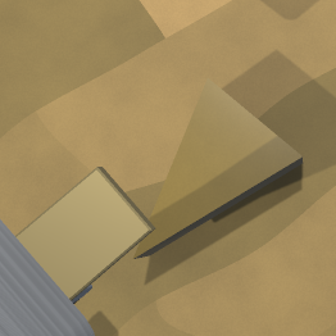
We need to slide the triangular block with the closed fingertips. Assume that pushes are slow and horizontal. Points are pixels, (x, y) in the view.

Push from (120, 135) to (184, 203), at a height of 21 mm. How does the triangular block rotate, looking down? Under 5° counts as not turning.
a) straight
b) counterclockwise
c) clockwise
b
